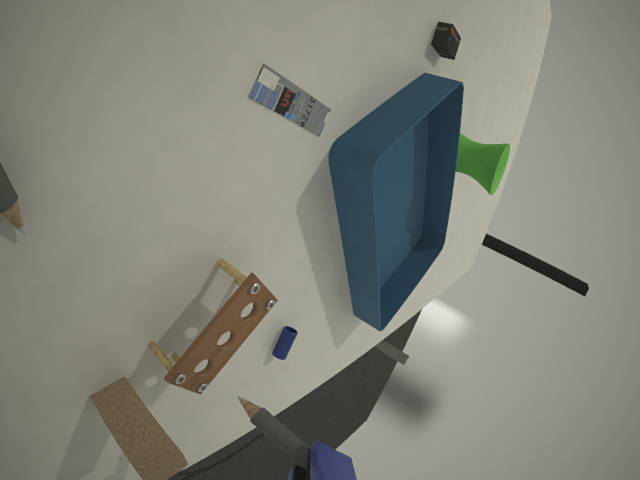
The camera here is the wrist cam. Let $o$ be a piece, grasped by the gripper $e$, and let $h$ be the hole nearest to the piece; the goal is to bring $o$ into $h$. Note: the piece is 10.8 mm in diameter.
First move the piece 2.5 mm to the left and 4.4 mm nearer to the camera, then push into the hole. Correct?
Not yet. Tilt the piece's back end 12° nearer to the camera, pivoting on its leading end. Then make that move, and slide it straight in.
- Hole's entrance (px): (203, 368)
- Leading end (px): (238, 396)
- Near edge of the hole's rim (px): (199, 364)
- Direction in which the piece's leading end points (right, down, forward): [-0.76, -0.55, 0.35]
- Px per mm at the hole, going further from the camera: 1.0

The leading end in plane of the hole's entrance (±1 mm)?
No
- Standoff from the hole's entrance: 25.3 mm
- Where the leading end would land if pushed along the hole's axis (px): (209, 368)
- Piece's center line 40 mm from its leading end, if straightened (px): (291, 444)
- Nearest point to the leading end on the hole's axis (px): (232, 397)
